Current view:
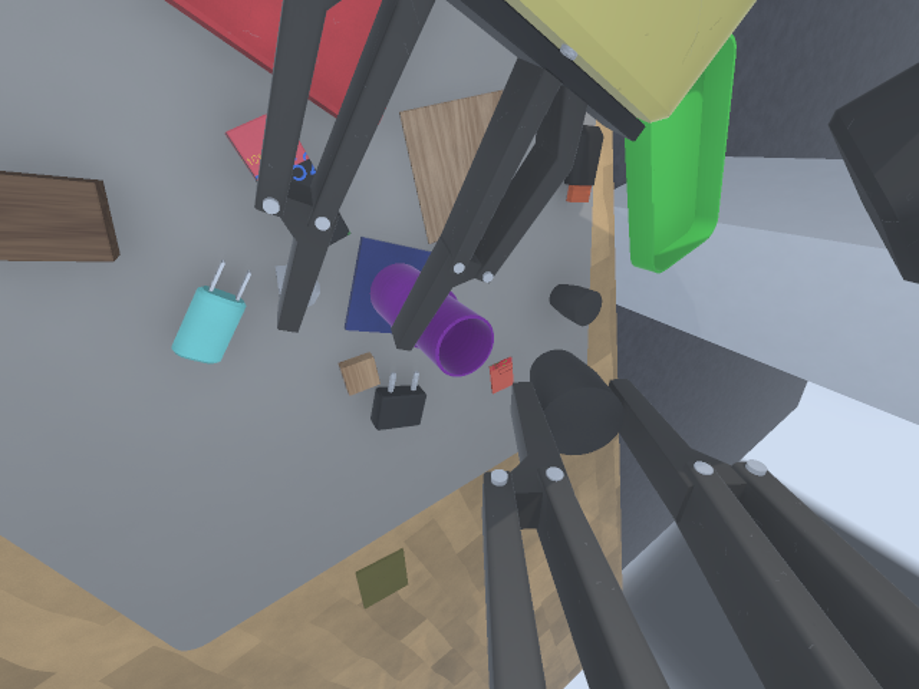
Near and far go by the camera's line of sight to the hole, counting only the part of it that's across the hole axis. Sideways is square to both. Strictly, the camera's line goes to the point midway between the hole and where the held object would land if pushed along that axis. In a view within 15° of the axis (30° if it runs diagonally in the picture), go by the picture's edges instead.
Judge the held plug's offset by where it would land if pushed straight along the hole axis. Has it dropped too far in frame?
No

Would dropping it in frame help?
Yes

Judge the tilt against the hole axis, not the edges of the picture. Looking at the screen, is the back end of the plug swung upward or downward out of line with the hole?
downward

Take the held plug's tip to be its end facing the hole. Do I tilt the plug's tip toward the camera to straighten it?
Yes.

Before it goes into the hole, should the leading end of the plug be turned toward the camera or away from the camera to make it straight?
toward

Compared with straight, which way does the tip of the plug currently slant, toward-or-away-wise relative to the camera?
Away from the camera

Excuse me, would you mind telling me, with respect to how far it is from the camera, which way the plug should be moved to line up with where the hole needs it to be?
Nearer the camera

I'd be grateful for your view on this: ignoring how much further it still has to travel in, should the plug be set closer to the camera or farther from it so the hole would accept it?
closer
